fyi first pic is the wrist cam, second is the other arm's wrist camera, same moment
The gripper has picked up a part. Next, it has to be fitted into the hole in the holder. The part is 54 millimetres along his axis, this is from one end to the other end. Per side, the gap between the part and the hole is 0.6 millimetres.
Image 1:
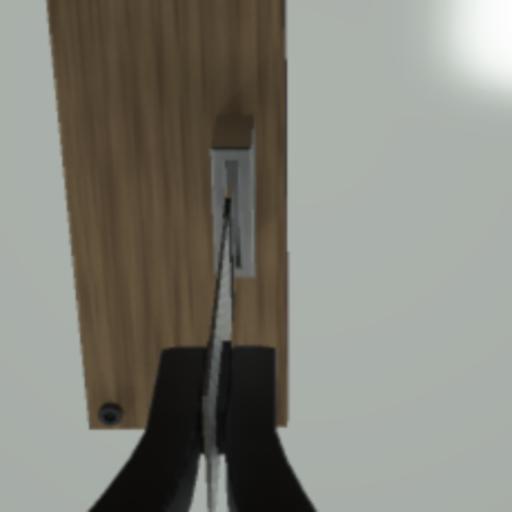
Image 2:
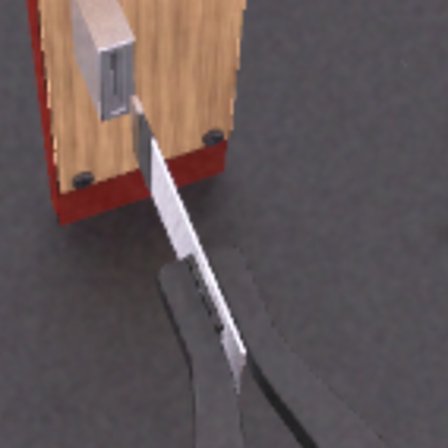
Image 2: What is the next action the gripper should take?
It's lined up and straight, so push it straight in.
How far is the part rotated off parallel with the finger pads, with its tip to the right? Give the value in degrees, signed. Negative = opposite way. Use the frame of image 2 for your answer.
0
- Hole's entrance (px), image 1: (233, 214)
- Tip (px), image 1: (231, 240)
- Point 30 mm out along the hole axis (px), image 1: (223, 305)
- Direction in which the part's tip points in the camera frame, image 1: [-0.02, -0.35, 0.94]
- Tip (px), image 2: (134, 123)
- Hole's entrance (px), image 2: (117, 83)
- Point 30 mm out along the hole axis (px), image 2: (172, 212)
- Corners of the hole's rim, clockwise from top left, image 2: (111, 54), (122, 51), (124, 109), (113, 113)
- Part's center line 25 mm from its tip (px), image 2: (180, 233)
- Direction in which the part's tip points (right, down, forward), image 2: [-0.33, -0.83, 0.46]
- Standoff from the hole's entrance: 9.5 mm
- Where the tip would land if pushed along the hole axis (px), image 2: (117, 83)
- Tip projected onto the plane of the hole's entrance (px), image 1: (233, 214)
